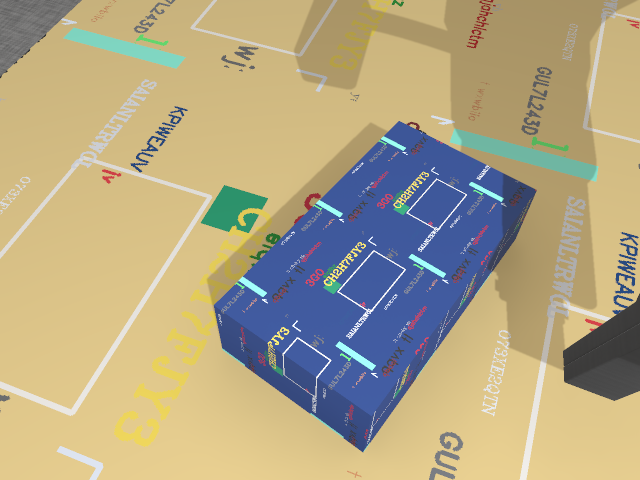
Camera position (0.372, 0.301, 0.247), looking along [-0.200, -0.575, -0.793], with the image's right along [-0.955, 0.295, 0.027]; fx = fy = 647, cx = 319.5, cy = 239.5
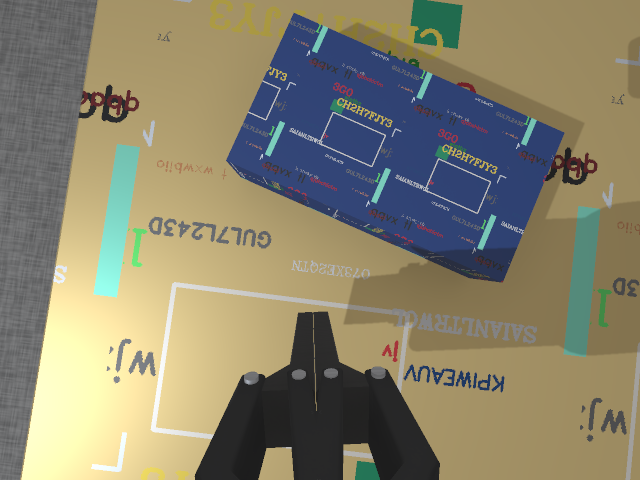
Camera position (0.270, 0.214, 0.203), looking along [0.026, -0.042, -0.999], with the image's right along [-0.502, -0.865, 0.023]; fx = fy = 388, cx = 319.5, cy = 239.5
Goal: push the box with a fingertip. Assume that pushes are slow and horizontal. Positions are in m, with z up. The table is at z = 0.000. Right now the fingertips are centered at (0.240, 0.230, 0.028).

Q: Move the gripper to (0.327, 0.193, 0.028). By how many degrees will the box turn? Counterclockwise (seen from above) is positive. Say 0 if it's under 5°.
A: -27

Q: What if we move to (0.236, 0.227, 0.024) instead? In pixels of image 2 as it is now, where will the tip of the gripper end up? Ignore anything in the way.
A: (323, 336)

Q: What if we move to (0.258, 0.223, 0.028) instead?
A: (306, 290)

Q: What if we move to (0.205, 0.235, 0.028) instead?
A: (342, 407)

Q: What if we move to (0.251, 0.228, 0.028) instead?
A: (305, 310)

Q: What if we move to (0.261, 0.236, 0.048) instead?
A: (273, 304)
